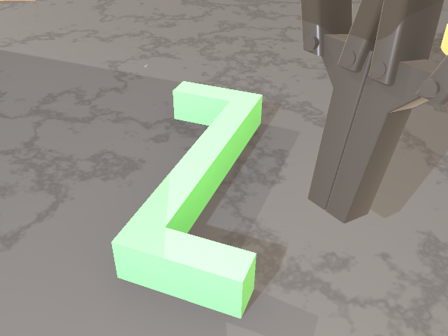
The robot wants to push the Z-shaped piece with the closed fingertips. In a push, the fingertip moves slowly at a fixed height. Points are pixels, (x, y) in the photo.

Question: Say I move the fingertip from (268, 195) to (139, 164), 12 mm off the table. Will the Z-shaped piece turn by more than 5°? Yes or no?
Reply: Yes
